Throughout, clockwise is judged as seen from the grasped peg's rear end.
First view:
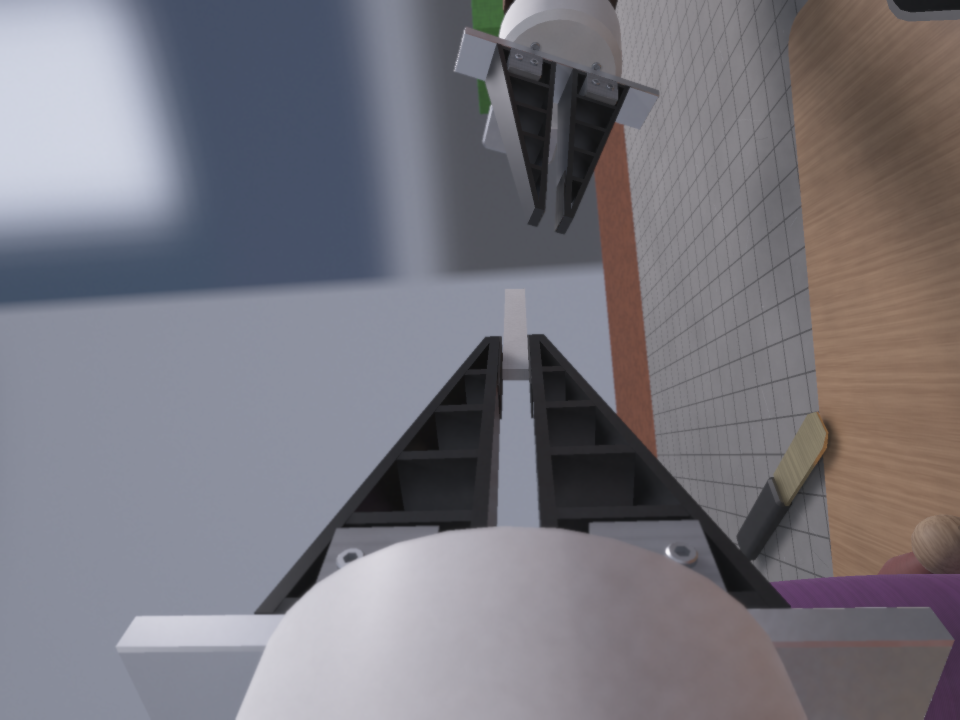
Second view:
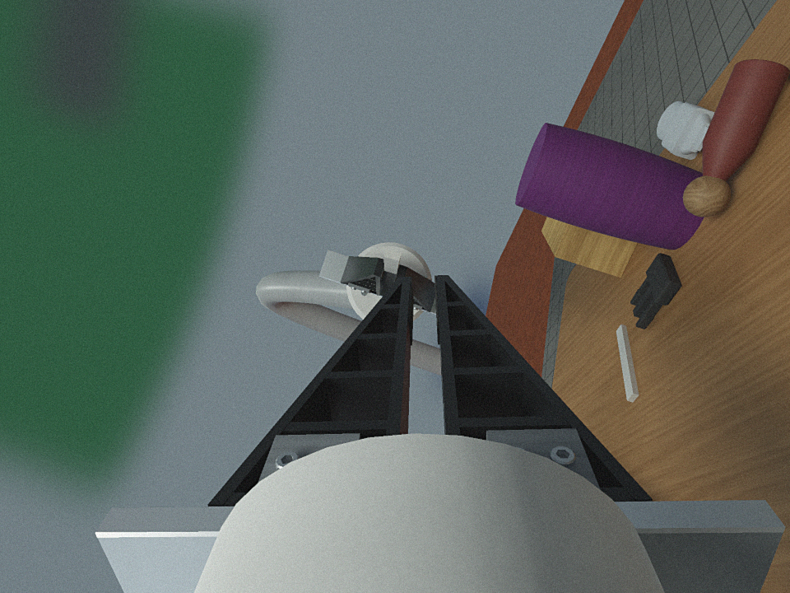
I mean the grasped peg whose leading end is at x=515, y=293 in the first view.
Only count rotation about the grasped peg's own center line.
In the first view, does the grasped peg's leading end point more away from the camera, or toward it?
Away
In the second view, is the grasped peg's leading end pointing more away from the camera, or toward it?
Toward
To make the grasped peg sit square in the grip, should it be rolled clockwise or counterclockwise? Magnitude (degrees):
Counterclockwise, 1.8 deg
